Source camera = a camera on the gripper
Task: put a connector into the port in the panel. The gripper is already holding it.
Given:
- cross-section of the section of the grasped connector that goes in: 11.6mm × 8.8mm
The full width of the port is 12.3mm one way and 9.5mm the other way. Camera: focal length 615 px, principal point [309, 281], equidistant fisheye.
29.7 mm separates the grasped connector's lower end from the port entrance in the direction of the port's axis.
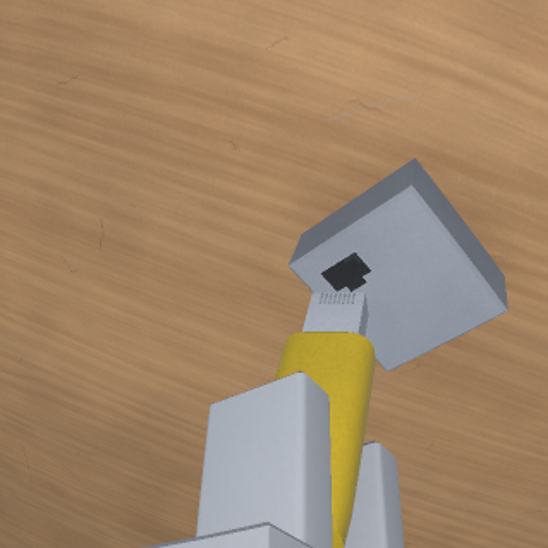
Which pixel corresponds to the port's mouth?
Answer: [345, 272]

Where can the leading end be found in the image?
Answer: [340, 303]

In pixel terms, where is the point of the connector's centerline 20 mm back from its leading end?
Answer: [326, 370]

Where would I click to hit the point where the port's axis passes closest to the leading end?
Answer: [326, 341]

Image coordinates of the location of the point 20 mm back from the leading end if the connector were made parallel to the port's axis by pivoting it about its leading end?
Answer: [324, 362]

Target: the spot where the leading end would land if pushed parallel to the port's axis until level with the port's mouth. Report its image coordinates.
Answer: [358, 236]

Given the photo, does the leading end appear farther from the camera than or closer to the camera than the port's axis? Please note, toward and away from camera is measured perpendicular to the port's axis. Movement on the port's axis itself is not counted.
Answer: closer

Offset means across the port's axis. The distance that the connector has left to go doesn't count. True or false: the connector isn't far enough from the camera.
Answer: True

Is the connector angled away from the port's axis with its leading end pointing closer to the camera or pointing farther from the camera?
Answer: closer

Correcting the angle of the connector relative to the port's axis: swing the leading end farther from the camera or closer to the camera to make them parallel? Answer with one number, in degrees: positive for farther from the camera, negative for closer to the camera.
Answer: 5

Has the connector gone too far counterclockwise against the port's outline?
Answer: No

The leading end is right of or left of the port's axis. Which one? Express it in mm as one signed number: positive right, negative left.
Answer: 0.8

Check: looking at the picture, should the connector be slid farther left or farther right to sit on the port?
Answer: Farther left

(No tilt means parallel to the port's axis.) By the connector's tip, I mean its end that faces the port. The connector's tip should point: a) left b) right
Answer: b

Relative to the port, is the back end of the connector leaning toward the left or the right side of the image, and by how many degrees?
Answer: Toward the right side, 2 degrees
